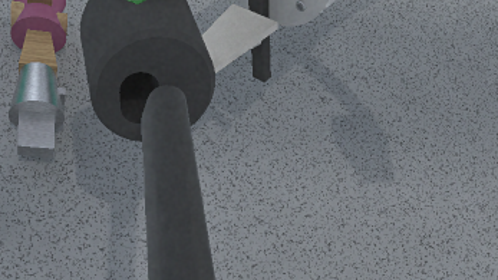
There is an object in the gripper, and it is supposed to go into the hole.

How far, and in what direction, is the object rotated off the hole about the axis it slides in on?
20 degrees clockwise

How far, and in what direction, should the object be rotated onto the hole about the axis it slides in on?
20 degrees counterclockwise

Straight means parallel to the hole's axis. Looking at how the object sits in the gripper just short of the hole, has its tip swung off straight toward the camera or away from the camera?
Its tip has swung 8° away from the camera.

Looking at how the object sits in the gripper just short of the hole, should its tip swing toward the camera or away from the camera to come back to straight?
Its tip should swing 8° toward the camera.

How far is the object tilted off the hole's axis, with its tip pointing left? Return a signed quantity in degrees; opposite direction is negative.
-5

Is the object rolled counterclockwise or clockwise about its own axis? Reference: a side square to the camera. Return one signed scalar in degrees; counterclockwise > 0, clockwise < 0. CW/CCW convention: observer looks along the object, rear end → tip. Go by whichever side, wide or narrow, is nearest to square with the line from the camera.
-24

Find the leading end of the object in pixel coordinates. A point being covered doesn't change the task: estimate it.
(163, 110)

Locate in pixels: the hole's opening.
(140, 98)

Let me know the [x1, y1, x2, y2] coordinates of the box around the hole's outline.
[119, 72, 160, 123]

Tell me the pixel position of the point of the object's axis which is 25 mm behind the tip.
(167, 146)

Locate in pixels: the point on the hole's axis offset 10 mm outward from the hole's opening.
(144, 114)

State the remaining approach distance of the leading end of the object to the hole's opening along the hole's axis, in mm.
9 mm

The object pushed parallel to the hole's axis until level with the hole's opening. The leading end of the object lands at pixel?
(159, 96)

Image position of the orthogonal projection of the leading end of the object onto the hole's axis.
(143, 112)
